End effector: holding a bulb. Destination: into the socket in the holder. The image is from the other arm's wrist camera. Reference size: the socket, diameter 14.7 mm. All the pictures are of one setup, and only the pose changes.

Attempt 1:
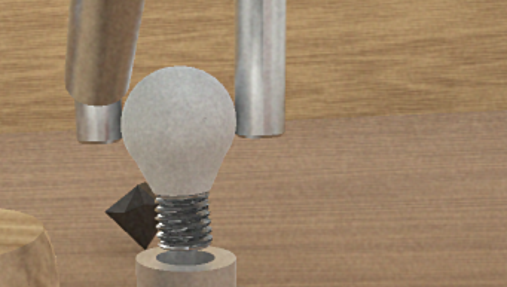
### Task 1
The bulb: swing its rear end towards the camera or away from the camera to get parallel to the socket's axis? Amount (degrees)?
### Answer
0°
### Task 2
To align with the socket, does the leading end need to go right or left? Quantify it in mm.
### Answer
0.0 mm
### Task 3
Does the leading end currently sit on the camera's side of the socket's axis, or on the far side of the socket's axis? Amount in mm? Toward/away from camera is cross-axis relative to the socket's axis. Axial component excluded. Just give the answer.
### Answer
0.3 mm to the far side
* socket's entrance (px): [185, 257]
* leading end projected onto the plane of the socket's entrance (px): [185, 256]

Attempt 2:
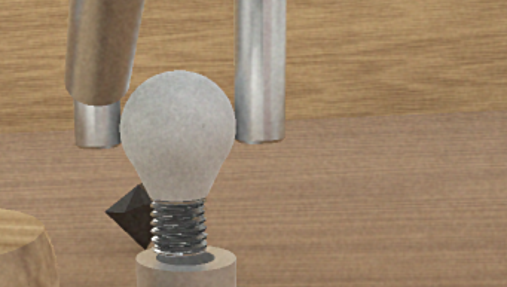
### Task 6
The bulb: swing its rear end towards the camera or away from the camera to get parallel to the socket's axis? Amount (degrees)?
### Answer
0°
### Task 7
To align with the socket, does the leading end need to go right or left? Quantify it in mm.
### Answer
1.4 mm right
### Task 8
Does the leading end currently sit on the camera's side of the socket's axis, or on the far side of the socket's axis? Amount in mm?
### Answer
1.0 mm to the camera's side
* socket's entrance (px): [185, 257]
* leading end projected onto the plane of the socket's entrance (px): [179, 258]

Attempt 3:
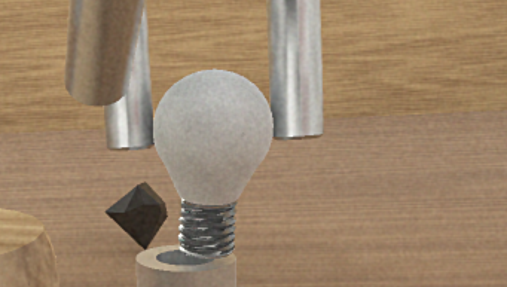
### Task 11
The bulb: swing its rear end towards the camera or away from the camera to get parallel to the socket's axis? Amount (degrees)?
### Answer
7° away
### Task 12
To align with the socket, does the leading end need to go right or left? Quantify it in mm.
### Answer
5.0 mm left
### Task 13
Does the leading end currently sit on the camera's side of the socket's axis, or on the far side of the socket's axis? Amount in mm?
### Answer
0.8 mm to the camera's side
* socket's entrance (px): [185, 257]
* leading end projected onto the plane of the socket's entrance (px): [205, 258]

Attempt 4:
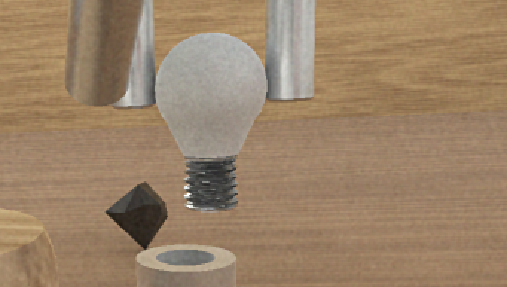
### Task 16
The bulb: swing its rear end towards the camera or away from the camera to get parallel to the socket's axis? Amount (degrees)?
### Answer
0°
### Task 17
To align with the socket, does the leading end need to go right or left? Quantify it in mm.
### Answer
6.7 mm left
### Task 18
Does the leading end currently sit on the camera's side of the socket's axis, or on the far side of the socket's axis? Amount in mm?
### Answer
10.8 mm to the far side
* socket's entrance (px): [185, 257]
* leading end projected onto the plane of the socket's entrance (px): [211, 246]
